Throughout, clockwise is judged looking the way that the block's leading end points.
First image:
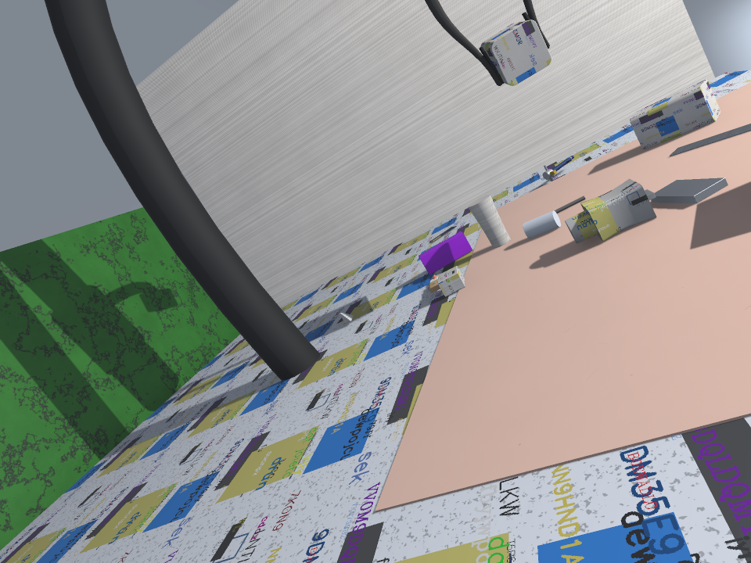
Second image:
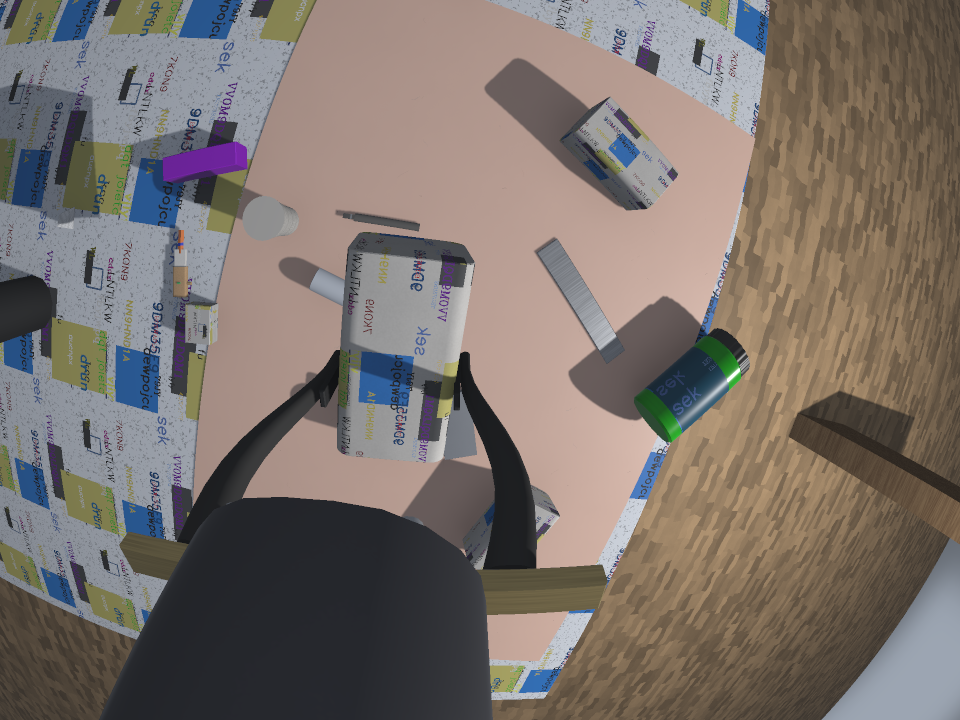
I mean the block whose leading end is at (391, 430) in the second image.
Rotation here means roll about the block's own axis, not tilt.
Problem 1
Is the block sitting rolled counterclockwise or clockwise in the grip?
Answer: counterclockwise
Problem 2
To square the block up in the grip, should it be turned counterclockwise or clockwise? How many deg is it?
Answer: clockwise, 6 degrees
